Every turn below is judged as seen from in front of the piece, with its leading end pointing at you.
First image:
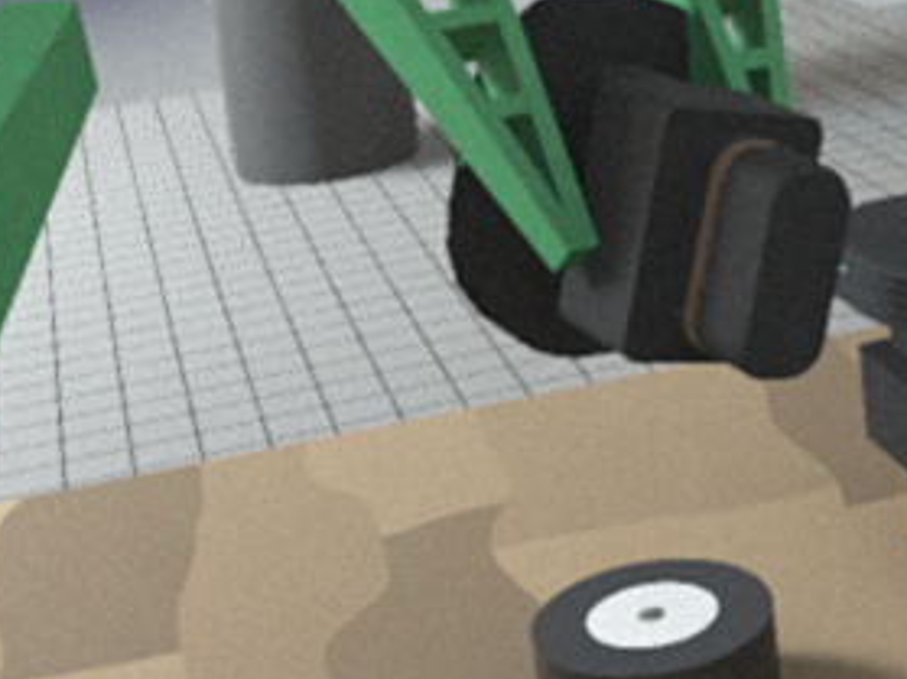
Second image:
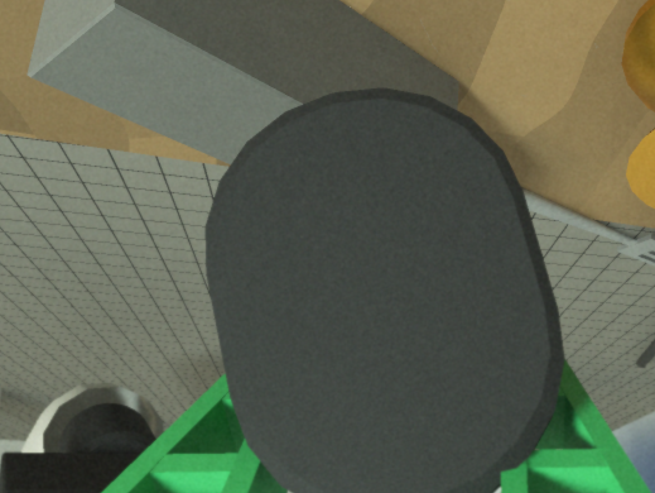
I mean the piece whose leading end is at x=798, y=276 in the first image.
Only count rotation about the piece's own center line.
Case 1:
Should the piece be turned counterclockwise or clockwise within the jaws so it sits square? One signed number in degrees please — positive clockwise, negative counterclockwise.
-15
